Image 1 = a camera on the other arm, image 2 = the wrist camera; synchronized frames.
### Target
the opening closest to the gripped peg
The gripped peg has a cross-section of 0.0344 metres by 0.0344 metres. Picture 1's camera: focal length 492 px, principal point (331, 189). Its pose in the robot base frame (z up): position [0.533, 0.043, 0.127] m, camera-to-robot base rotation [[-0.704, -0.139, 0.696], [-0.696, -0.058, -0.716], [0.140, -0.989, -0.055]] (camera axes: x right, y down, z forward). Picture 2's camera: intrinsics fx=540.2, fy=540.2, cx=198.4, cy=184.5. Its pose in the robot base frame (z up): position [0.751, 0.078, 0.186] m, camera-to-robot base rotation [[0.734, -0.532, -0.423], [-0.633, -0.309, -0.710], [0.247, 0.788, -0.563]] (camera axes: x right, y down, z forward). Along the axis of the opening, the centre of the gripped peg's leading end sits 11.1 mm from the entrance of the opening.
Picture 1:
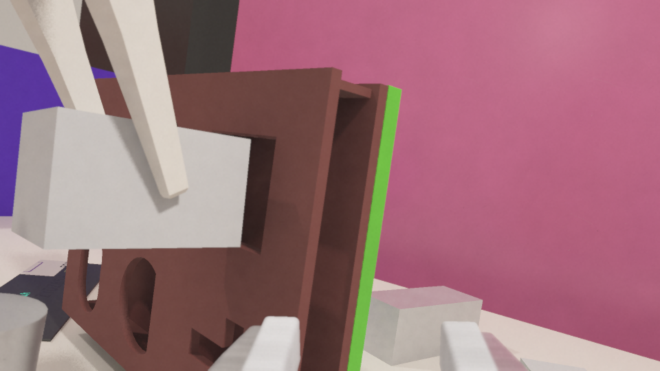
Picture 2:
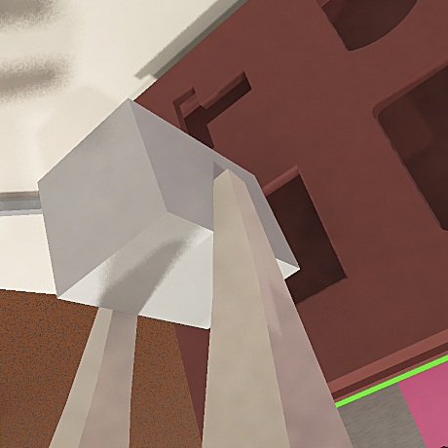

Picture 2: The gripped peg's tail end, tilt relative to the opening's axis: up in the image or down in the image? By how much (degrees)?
up, 1 deg
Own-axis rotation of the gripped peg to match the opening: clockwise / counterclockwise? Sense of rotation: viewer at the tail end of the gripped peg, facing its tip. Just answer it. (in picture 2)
clockwise
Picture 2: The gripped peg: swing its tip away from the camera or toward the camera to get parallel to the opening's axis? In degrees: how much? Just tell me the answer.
toward, 1 deg
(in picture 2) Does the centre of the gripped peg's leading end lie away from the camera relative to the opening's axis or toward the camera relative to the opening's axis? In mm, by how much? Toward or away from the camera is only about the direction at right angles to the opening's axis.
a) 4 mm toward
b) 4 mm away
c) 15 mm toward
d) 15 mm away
b
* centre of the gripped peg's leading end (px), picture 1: (217, 189)
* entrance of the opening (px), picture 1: (234, 188)
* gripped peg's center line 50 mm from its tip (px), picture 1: (56, 176)
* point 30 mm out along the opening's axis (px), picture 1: (156, 182)
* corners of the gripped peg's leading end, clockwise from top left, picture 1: (197, 139), (250, 139), (240, 246), (187, 232)
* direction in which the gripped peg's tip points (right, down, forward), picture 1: [0.71, 0.07, 0.70]
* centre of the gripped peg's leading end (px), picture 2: (231, 250)
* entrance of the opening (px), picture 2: (267, 250)
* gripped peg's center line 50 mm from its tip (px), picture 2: (111, 202)
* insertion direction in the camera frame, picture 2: [0.63, 0.31, 0.71]
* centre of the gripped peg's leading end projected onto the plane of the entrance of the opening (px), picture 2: (252, 258)
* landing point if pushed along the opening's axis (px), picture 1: (243, 191)
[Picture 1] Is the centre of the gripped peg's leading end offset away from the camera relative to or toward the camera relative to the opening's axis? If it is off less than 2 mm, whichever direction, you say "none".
toward
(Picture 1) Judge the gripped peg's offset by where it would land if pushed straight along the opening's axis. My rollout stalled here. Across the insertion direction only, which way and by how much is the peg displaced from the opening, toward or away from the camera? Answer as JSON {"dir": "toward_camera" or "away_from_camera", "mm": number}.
{"dir": "toward_camera", "mm": 6}
